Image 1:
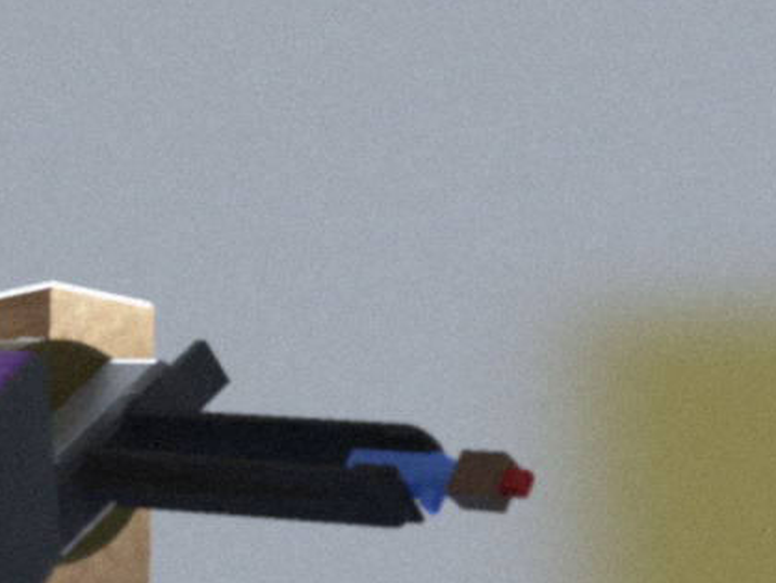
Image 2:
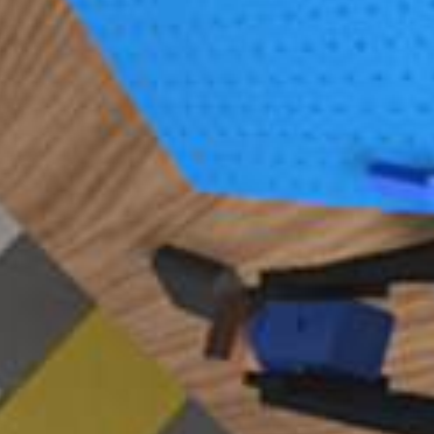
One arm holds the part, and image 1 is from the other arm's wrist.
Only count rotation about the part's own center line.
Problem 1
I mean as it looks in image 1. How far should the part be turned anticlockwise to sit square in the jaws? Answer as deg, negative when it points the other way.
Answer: -18
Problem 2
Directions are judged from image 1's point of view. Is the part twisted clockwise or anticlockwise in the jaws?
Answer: anticlockwise
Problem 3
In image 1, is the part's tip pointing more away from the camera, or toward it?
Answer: toward
